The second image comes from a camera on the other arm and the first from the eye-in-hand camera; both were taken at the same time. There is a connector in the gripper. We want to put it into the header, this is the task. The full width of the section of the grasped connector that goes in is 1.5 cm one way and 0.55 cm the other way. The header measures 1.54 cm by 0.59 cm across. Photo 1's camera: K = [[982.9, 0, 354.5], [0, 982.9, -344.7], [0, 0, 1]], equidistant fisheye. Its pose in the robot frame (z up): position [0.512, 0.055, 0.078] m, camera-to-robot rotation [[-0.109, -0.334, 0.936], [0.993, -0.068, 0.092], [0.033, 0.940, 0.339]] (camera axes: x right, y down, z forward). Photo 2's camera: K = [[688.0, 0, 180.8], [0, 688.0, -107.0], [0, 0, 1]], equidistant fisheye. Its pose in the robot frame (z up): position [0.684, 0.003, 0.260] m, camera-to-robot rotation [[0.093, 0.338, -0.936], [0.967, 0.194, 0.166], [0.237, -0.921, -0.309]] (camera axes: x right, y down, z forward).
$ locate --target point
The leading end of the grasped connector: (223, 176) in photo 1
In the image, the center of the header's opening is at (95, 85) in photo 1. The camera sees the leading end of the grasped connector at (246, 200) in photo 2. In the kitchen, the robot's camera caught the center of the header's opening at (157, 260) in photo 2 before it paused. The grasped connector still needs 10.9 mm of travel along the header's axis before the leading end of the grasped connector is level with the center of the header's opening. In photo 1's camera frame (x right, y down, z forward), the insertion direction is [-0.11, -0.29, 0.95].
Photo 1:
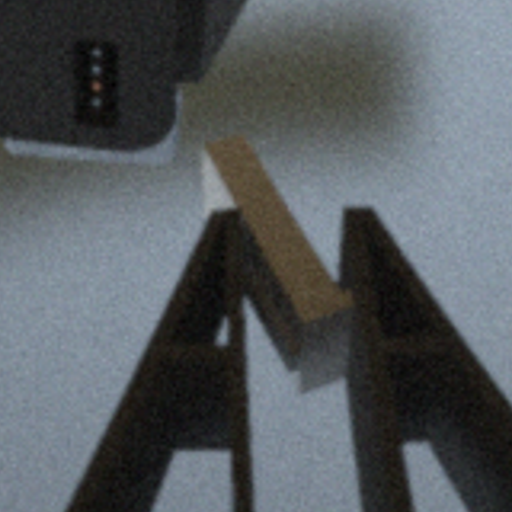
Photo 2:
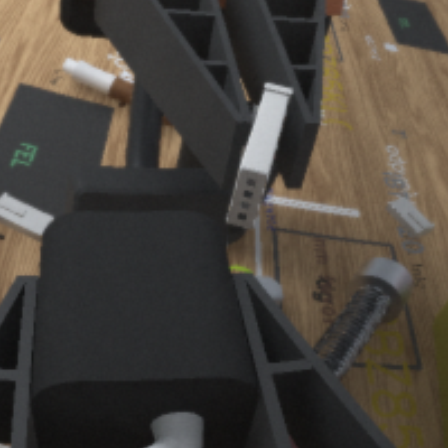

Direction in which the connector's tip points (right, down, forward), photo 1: [-0.46, -0.31, 0.83]
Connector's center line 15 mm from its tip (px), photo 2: (260, 152)
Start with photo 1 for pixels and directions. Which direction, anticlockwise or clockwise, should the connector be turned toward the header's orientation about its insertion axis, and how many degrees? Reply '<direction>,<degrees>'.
clockwise,4
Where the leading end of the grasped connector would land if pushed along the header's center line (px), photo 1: (223, 118)
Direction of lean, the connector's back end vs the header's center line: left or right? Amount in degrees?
22 degrees right
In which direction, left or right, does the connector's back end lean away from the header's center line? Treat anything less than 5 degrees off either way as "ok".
Right
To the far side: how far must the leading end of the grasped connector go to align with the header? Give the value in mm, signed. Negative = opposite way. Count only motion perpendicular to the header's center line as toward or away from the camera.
-3.5
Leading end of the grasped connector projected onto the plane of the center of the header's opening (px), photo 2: (257, 241)
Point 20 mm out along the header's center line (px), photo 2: (149, 187)
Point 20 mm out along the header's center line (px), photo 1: (77, 197)
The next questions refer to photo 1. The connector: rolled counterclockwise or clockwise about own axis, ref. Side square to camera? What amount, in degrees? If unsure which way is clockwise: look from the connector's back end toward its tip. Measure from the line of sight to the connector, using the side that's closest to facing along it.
17 degrees clockwise
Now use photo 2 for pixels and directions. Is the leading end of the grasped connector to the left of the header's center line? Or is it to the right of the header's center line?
Right
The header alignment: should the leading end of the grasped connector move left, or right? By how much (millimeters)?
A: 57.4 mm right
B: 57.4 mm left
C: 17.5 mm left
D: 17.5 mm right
C
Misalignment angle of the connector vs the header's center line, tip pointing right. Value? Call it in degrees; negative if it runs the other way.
-21
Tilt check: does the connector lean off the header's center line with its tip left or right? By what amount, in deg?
21 degrees left
